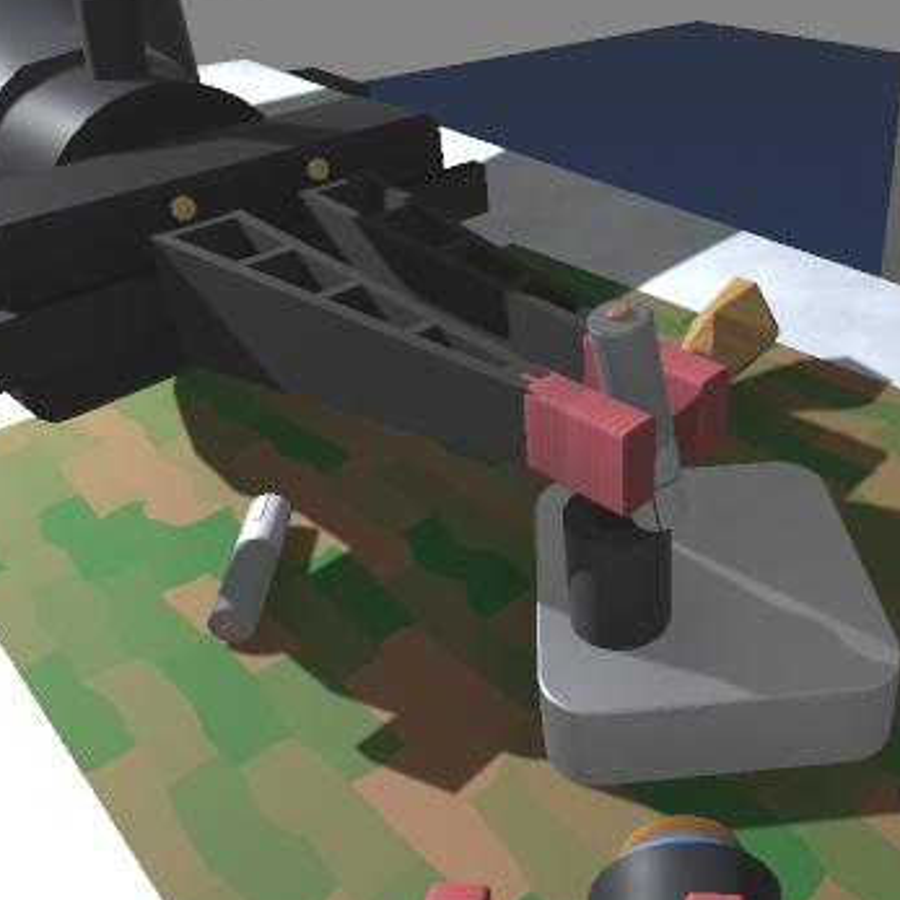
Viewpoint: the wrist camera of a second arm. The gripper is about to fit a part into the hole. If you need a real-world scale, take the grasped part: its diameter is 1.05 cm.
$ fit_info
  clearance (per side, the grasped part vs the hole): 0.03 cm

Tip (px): (659, 511)
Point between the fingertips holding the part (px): (679, 440)
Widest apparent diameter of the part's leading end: 54 px
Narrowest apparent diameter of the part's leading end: 39 px
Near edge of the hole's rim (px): (616, 530)
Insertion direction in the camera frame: [0.02, 0.87, 0.50]
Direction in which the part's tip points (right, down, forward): [0.16, 0.78, 0.61]
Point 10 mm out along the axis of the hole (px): (615, 469)
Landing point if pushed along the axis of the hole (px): (659, 528)

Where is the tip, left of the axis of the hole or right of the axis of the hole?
Right

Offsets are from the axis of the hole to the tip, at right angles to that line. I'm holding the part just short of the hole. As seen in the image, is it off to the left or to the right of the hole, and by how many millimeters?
To the right, 8.1 mm

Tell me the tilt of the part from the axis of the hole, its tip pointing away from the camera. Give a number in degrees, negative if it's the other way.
+8.0

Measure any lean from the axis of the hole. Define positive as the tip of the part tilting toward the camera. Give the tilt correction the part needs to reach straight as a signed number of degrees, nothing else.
8.0

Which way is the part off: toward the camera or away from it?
Toward the camera, 5.2 mm.

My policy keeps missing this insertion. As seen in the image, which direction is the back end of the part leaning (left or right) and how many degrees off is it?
Left, 8.0 degrees

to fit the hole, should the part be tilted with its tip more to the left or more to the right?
left
